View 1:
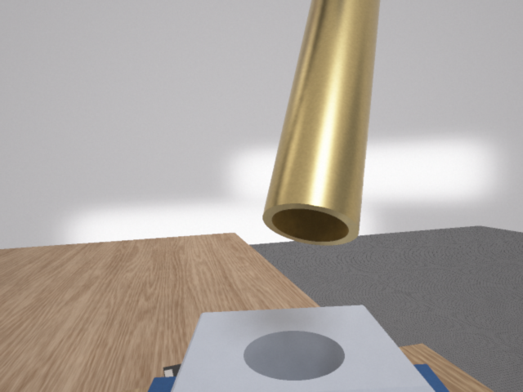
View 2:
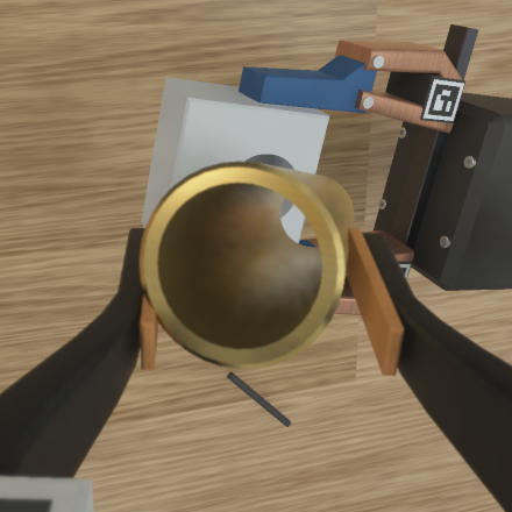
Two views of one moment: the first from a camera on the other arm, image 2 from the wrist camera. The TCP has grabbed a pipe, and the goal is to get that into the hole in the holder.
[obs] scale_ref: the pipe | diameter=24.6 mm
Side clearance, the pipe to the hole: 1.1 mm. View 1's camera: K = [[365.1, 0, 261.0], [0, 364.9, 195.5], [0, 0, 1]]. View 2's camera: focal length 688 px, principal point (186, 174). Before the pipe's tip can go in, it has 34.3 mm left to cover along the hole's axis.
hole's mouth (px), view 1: (293, 352)
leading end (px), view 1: (309, 226)
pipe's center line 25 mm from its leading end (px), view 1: (322, 147)
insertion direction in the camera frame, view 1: [0.04, 1.00, 0.06]
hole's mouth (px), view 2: (262, 190)
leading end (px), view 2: (312, 214)
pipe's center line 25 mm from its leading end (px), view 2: (306, 219)
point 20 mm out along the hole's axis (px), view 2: (283, 211)
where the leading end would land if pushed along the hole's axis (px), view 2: (274, 177)
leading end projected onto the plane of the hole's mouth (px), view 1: (313, 357)
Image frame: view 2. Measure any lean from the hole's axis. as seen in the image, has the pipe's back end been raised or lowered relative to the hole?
it's been raised.
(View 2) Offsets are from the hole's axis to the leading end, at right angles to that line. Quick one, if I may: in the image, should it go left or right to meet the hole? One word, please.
left
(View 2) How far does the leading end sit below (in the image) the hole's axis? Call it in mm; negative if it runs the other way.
-4.3
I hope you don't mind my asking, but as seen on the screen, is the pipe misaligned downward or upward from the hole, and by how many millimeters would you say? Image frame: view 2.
Upward, 4.3 mm
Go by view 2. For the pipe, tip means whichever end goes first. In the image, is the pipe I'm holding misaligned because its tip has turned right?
Yes
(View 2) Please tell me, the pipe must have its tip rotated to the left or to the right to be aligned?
To the left.
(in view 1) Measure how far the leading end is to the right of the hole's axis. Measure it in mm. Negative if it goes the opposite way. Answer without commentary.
+5.3
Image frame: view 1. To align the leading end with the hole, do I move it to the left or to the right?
left
